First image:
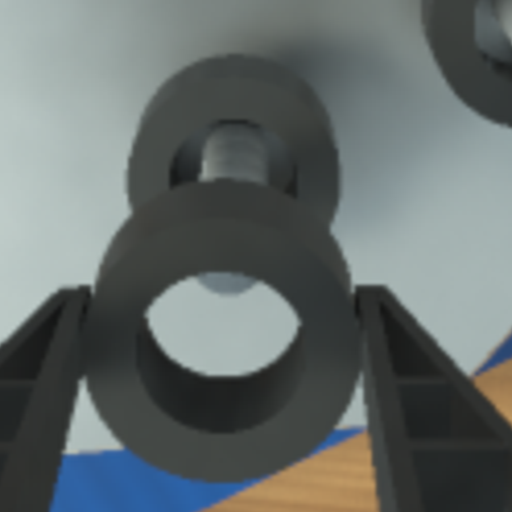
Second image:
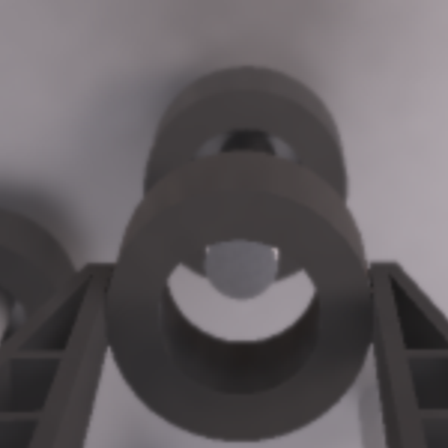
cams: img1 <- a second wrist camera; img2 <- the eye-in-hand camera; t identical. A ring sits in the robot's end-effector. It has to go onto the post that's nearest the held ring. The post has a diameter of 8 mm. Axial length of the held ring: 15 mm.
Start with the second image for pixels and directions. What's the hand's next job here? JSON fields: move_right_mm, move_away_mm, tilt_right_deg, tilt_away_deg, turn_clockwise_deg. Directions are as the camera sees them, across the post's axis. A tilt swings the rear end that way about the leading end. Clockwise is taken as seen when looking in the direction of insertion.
{"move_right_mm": -0.2, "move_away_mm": 2.1, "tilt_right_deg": 0, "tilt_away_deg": 0, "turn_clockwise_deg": 0}
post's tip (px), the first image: (228, 259)
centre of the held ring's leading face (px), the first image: (223, 302)
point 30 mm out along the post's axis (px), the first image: (221, 359)
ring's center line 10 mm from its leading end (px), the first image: (221, 336)
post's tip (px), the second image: (241, 265)
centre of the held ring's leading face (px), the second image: (242, 270)
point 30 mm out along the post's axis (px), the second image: (235, 365)
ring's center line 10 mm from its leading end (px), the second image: (240, 302)
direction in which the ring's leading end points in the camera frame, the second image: [0.01, -0.30, 0.95]
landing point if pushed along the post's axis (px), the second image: (243, 247)
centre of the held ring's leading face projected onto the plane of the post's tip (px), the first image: (225, 278)
